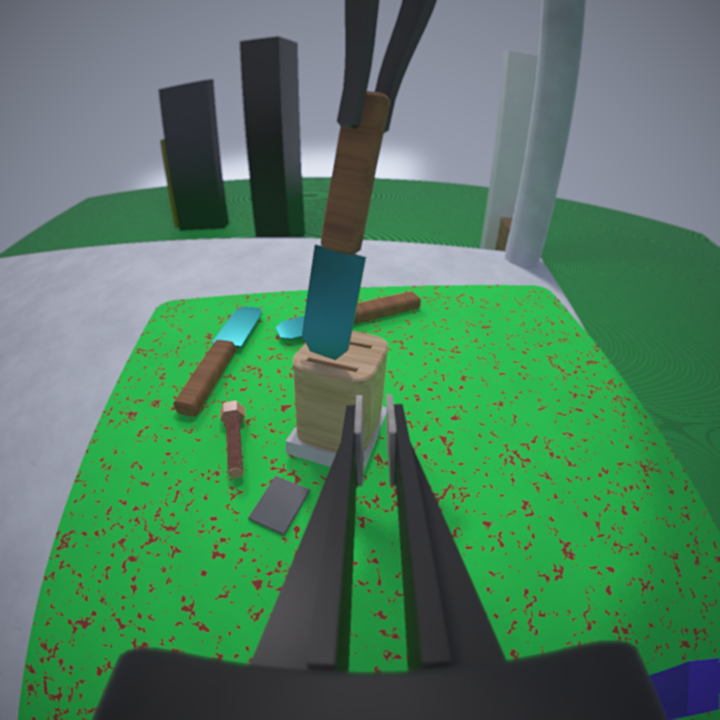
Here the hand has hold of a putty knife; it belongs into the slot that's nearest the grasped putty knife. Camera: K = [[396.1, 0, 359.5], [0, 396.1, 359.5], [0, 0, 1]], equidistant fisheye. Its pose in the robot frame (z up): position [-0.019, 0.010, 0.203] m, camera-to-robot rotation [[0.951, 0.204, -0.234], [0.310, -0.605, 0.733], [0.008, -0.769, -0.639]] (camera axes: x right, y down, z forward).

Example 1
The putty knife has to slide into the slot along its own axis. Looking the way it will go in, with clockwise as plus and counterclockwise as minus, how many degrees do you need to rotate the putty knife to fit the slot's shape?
-4°
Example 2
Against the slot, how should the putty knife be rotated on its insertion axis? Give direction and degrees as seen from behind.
Anticlockwise 4°
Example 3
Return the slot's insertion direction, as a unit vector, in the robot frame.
[0.00, -0.14, -0.99]
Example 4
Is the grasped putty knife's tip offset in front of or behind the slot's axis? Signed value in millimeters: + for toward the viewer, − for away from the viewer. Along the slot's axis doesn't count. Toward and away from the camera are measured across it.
-1.7
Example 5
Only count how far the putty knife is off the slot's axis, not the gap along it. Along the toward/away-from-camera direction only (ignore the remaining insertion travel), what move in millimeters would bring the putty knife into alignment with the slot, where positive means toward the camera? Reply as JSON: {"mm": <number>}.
{"mm": 1.7}
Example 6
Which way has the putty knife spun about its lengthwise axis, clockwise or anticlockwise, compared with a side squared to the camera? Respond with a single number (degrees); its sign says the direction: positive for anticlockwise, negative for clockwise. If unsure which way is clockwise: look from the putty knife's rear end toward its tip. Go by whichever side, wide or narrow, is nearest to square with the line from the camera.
-22
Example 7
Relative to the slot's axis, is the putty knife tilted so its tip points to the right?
No
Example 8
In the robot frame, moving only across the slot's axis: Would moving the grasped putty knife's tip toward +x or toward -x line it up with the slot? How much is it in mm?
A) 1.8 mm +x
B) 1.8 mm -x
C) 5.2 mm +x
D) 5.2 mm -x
C
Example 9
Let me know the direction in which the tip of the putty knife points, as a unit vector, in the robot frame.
[-0.10, -0.24, -0.97]
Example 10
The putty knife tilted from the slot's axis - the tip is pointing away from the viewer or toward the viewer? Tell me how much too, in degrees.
Toward, 3°
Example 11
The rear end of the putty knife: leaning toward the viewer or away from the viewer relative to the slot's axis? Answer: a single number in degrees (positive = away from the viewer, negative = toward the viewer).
3
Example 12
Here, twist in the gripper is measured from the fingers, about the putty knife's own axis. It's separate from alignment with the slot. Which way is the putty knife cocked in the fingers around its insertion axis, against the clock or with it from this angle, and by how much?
Against the clock, 18°
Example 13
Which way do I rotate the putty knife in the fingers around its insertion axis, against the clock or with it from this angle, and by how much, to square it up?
With the clock, 18°
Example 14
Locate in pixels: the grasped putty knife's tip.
(322, 355)
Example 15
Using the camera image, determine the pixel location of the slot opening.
(331, 364)
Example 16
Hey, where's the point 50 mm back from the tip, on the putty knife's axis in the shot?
(337, 268)
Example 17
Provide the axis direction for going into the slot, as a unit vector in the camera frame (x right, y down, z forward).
[-0.05, 0.85, 0.53]
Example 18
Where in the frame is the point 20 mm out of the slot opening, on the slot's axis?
(332, 332)
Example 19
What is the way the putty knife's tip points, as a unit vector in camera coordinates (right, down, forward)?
[-0.18, 0.87, 0.46]
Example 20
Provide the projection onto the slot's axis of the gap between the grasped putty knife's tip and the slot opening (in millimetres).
4.3 mm
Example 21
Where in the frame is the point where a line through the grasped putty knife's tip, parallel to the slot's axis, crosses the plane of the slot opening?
(322, 362)
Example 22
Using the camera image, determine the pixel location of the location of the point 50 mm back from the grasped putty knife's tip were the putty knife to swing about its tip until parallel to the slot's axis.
(323, 268)
